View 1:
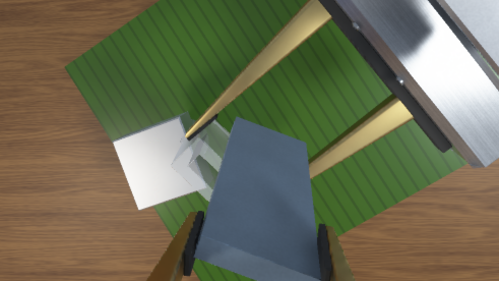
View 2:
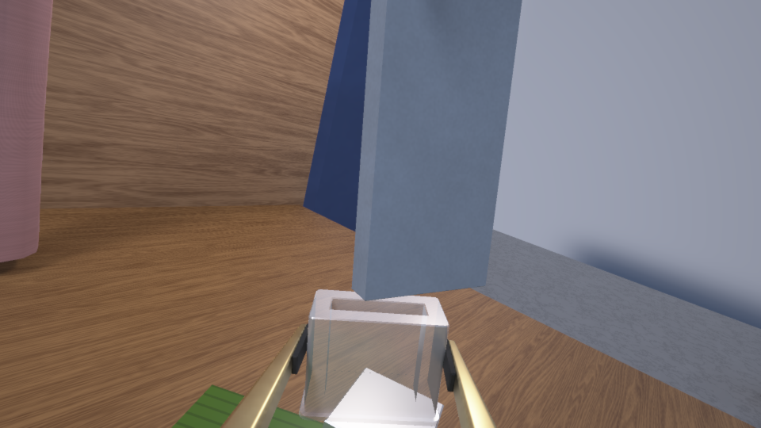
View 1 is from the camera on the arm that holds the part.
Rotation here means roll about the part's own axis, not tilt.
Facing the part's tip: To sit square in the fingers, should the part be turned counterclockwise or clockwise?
Clockwise

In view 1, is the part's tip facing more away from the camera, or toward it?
Away

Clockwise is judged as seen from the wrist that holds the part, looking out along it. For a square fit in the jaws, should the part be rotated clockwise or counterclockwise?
Counterclockwise
